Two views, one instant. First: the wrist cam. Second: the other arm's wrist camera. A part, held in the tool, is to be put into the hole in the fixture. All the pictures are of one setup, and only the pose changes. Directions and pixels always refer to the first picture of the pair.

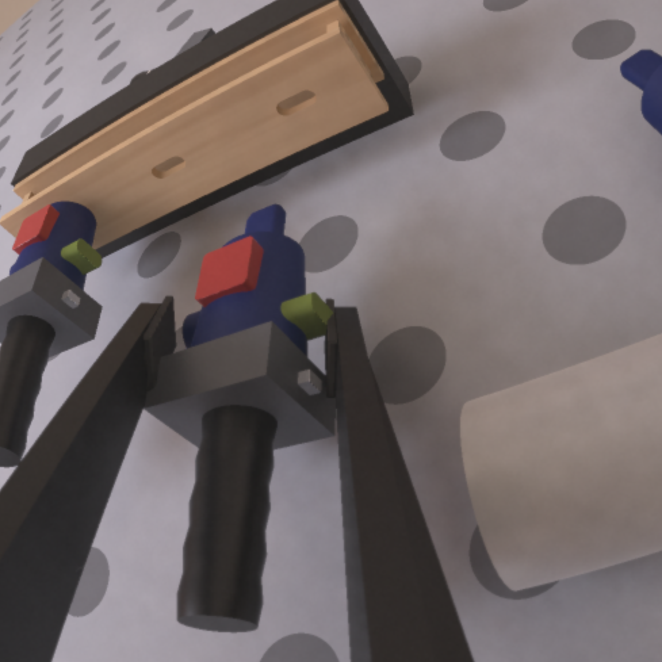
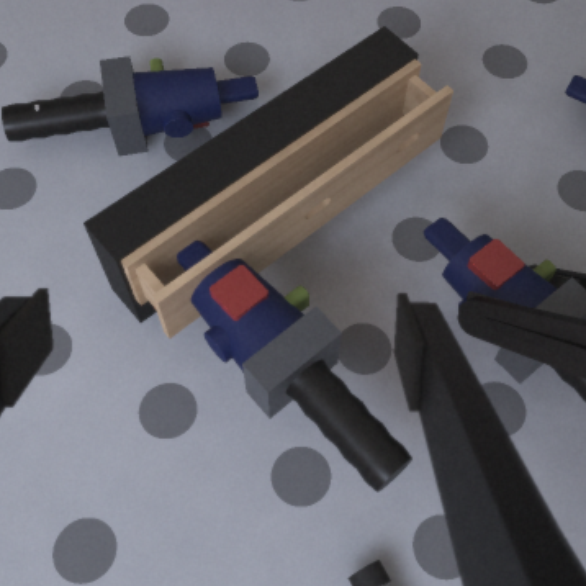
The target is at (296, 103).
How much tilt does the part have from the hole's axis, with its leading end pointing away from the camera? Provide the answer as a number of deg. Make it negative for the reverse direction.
+0.3
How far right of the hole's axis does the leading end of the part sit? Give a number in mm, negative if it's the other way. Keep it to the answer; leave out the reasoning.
-4.8
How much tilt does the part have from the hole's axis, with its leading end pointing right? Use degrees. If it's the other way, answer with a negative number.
+2.3
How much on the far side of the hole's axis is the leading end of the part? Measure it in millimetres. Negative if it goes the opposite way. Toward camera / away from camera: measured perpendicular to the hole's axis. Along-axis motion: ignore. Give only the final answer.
+13.0
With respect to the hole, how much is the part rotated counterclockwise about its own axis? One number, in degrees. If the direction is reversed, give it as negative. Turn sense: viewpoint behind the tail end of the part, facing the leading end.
-0.2

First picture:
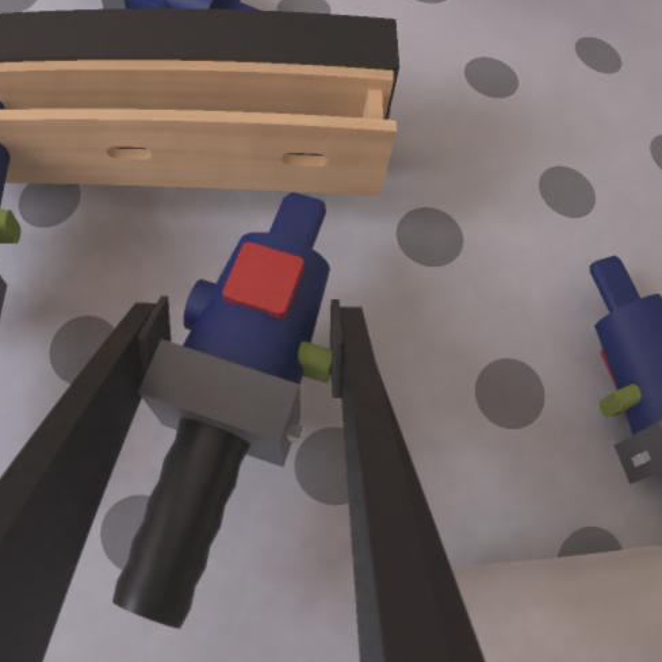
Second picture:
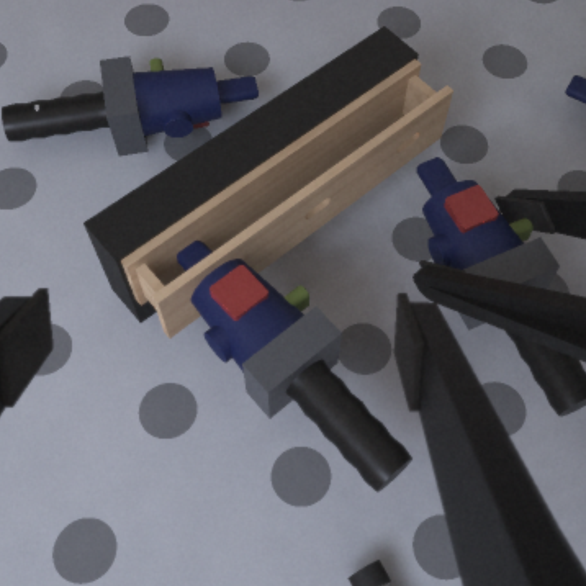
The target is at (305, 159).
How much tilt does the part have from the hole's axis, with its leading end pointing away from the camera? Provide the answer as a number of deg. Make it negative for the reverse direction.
+0.3
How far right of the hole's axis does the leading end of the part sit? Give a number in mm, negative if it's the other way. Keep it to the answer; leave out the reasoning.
+0.6
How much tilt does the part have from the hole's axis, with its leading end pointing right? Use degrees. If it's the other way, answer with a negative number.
+17.0
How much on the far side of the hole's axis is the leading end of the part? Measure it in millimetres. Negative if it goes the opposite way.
+2.5
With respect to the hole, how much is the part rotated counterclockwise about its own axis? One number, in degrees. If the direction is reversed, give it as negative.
+2.5

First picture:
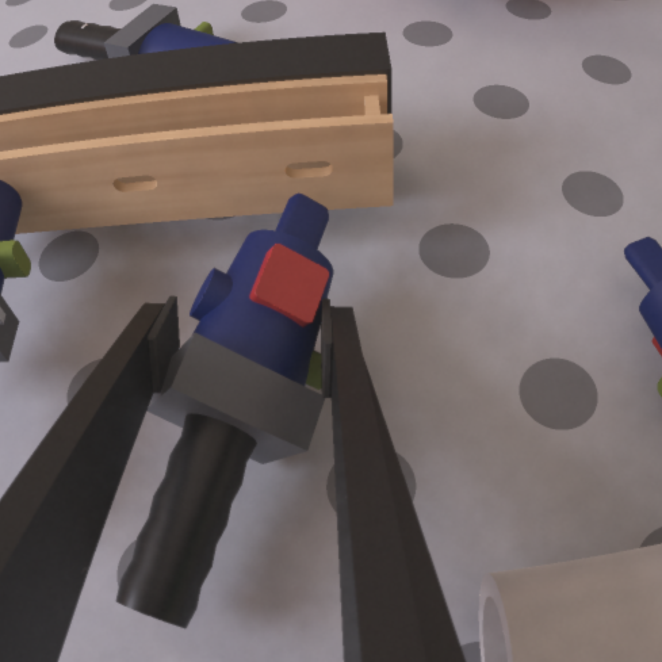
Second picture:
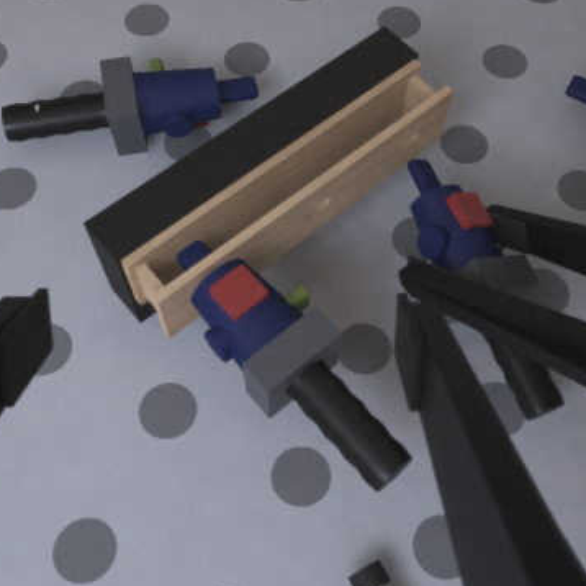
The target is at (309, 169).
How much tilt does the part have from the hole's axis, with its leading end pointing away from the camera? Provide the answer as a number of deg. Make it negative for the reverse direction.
-7.3
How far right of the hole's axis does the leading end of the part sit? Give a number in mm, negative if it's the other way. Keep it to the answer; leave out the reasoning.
+0.4
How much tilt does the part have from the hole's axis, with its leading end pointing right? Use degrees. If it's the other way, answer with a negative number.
+18.3
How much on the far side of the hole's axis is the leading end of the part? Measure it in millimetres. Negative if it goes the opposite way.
+5.2
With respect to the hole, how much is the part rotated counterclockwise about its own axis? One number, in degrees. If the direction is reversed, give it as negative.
-31.9

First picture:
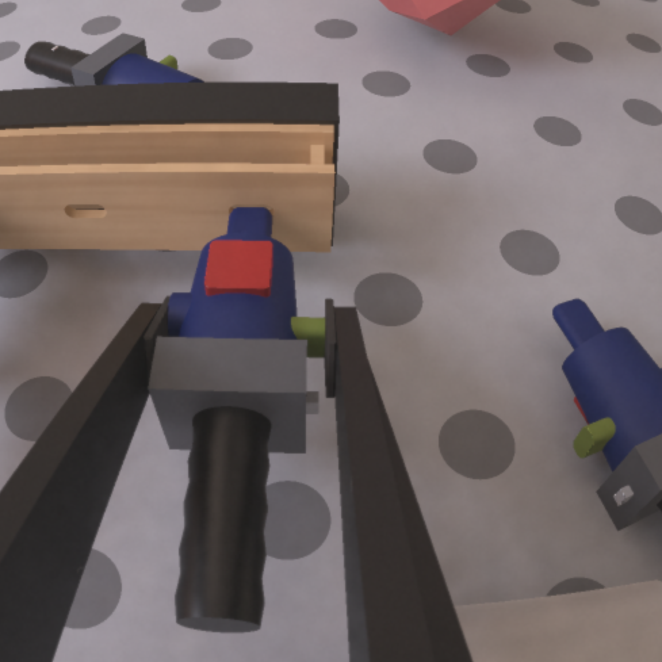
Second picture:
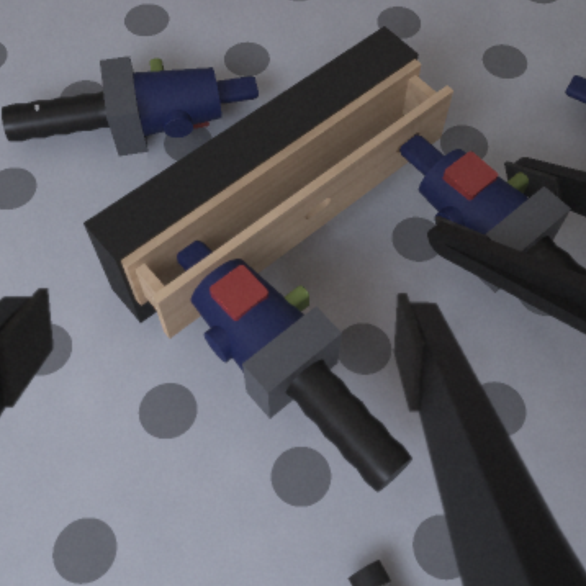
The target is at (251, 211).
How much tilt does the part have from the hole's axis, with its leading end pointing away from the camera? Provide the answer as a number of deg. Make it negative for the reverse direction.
0.0
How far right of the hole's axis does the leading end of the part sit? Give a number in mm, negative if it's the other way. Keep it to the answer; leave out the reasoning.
0.0
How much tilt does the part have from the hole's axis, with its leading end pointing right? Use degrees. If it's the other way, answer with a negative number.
0.0
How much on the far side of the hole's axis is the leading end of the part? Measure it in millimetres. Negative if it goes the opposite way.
0.0
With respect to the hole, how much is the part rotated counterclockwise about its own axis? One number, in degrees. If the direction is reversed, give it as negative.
0.0

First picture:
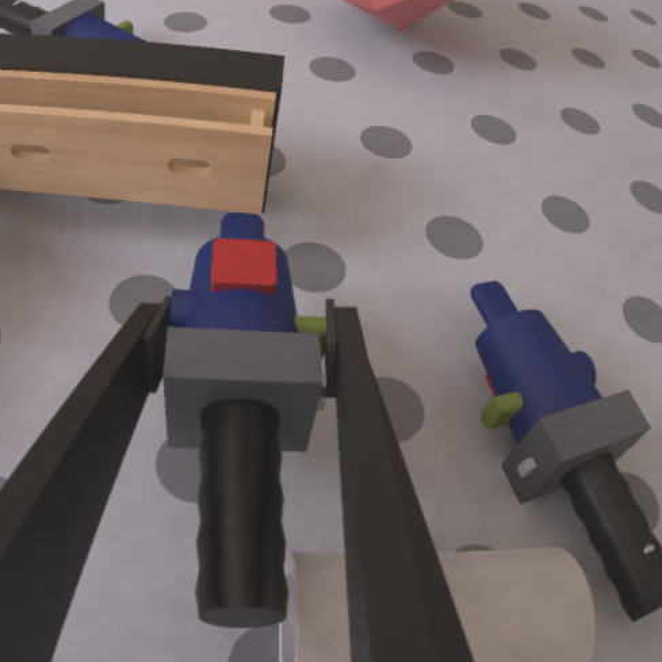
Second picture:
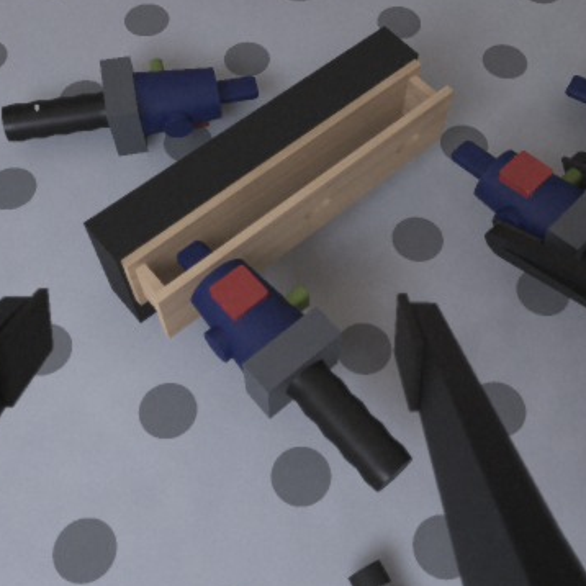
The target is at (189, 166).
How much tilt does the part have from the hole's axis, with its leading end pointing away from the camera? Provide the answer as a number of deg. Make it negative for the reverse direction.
+4.6
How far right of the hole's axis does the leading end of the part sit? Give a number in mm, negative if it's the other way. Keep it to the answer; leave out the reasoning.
+13.7
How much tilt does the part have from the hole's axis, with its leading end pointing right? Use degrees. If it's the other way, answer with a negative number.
-3.0
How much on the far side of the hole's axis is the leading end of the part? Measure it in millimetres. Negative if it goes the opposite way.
+3.3
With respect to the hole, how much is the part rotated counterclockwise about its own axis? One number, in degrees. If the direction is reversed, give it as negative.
+0.7
